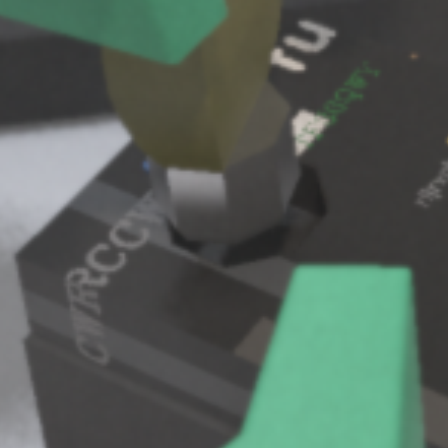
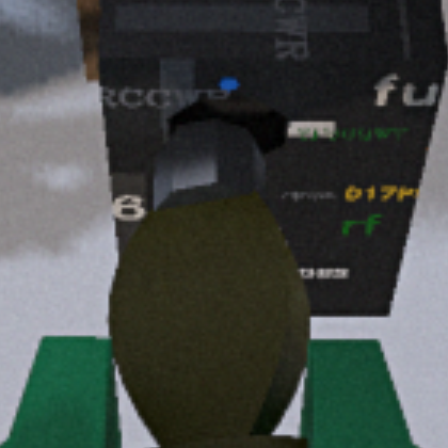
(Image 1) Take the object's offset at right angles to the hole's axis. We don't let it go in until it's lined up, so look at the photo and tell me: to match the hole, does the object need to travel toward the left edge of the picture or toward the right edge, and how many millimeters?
Toward the right edge, 1.3 mm
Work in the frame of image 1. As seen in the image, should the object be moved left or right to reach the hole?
Right
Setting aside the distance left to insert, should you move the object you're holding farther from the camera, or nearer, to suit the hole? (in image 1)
Farther
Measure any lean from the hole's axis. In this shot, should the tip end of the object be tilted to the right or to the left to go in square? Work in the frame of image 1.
It should be tilted to the left.
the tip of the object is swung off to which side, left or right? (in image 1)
right
